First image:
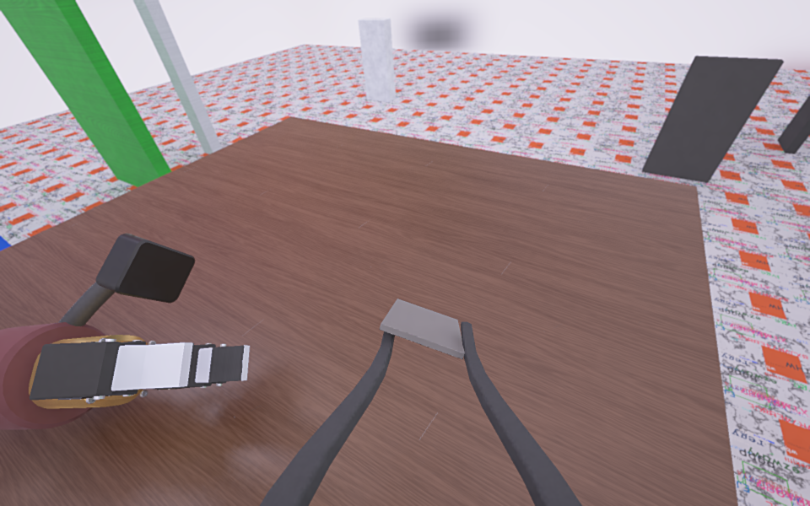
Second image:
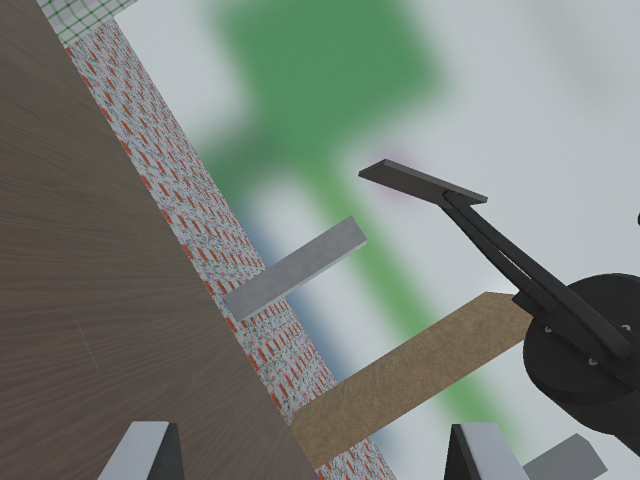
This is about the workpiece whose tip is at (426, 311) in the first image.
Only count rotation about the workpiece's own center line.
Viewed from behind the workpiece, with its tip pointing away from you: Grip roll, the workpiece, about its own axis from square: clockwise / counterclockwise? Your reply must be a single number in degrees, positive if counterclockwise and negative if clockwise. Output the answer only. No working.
-17
